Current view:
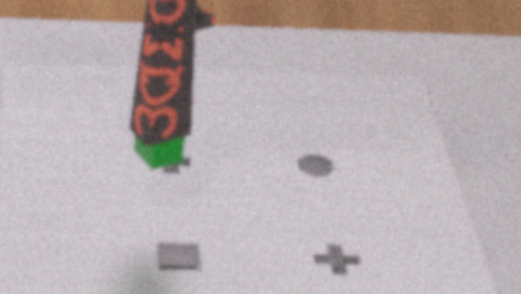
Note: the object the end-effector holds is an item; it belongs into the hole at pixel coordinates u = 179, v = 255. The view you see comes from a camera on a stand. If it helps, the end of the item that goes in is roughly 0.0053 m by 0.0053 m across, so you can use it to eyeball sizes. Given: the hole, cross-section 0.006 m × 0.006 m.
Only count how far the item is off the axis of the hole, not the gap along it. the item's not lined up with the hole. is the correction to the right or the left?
to the right
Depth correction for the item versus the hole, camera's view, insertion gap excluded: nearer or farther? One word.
nearer
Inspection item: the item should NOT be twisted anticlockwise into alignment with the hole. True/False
True
